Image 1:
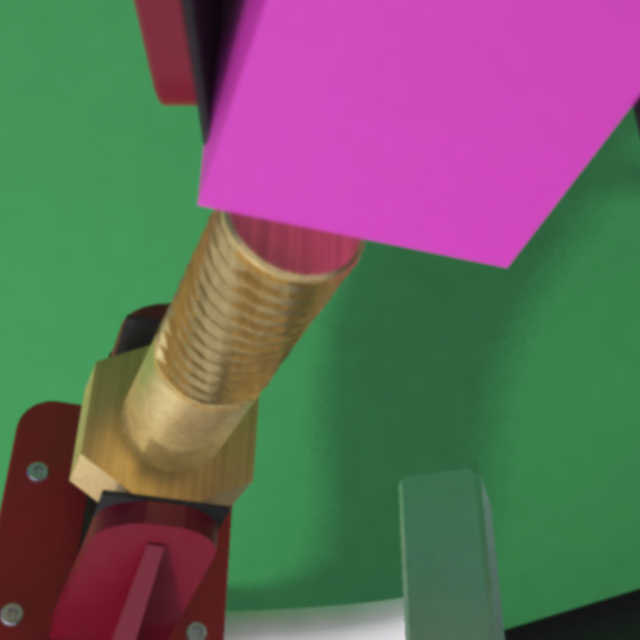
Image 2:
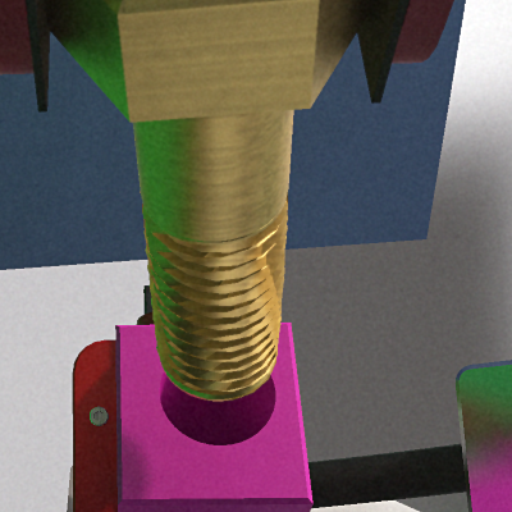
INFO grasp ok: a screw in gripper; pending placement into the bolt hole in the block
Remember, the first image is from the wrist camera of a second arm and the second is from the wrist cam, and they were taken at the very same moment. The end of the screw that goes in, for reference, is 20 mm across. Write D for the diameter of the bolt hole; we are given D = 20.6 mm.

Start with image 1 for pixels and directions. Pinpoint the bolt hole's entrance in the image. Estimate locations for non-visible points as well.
(330, 138)
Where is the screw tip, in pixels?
(297, 213)
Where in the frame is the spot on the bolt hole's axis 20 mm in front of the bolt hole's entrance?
(283, 239)
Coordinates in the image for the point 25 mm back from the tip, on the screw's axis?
(243, 304)
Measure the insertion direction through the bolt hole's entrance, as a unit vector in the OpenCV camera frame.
[0.31, -0.55, -0.78]
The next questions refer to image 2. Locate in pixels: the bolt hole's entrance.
(217, 392)
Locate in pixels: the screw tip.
(217, 351)
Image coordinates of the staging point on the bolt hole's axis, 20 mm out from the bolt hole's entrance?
(225, 335)
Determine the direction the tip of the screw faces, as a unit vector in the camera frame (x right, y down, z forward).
[0.12, 0.58, 0.81]
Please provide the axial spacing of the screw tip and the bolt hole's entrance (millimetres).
15.7
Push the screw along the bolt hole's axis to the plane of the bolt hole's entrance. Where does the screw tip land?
(211, 394)
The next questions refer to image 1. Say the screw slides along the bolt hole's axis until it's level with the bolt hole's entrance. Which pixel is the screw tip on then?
(334, 132)
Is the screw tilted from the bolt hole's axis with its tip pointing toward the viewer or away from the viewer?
Toward
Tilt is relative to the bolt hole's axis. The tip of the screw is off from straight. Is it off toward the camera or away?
toward
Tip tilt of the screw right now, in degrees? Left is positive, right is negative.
-4°
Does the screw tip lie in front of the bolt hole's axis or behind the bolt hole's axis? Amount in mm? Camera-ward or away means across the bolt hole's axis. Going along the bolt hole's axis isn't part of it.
1.1 mm behind
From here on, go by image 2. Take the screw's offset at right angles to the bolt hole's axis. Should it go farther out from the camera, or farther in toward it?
Farther out from the camera, 0.7 mm.
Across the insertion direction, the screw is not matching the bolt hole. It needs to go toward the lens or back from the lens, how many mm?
Back from the lens, 0.7 mm.
